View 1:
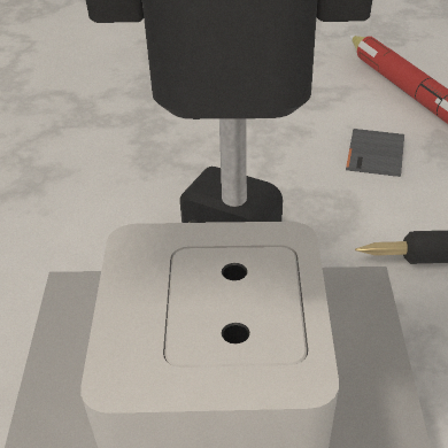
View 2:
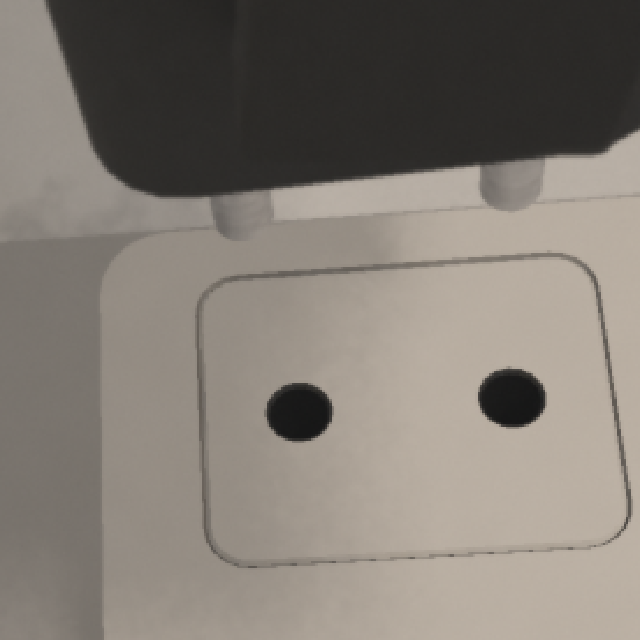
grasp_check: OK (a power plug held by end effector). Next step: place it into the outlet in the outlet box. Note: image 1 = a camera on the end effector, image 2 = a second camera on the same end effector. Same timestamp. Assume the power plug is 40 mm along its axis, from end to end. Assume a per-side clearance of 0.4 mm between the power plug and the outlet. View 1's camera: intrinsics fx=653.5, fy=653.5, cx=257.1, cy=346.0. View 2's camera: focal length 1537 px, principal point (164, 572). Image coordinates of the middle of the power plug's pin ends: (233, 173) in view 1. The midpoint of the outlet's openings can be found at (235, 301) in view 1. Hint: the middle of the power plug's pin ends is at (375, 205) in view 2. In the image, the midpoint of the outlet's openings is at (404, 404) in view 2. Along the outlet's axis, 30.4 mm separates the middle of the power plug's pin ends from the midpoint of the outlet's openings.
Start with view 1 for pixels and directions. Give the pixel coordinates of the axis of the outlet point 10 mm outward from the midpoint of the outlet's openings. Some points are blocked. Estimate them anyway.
(234, 267)

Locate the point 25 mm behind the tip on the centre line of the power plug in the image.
(230, 35)

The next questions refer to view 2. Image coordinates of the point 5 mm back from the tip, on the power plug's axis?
(373, 162)

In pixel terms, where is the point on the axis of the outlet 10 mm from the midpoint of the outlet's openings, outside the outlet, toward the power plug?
(411, 348)

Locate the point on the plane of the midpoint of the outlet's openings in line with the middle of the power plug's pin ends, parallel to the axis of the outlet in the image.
(364, 404)

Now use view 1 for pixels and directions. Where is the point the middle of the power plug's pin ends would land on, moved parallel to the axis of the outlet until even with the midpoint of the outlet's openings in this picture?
(236, 289)

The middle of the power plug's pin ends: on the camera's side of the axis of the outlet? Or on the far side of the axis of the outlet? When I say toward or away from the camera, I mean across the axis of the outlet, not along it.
Far side

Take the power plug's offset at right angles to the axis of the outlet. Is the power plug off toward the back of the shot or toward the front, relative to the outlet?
Toward the back

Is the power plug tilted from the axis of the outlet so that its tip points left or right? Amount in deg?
0 degrees

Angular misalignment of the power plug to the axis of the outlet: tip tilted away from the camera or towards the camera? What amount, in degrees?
Towards, 4 degrees

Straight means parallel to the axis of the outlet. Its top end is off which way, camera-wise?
Away from the camera.

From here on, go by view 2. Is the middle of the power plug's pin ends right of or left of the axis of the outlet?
Left

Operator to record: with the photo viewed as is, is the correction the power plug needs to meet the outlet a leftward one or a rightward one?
Rightward
